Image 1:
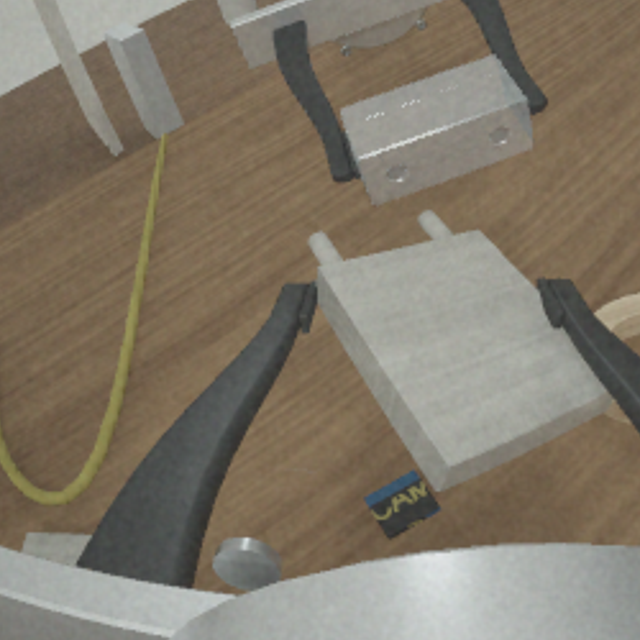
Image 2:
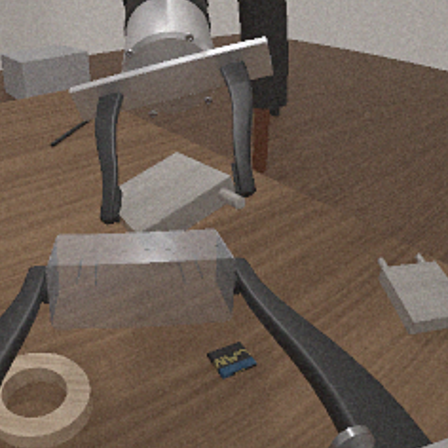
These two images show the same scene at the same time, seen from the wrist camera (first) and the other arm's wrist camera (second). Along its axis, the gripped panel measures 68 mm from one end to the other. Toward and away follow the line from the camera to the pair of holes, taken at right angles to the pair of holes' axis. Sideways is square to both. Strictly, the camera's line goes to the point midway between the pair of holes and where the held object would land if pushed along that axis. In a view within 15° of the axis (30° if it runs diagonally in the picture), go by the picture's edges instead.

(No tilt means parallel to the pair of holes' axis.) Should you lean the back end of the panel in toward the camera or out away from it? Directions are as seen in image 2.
away
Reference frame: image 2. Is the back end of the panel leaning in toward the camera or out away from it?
toward
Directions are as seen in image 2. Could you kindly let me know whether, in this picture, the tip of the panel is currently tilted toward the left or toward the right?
The tip is tilted toward the right.
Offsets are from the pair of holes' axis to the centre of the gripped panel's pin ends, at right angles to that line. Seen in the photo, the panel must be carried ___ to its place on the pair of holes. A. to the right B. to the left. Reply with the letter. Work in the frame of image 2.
B
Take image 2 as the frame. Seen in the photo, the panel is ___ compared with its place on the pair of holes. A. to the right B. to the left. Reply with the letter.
A
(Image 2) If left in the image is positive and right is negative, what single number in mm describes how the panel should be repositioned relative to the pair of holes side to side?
+25.6 mm
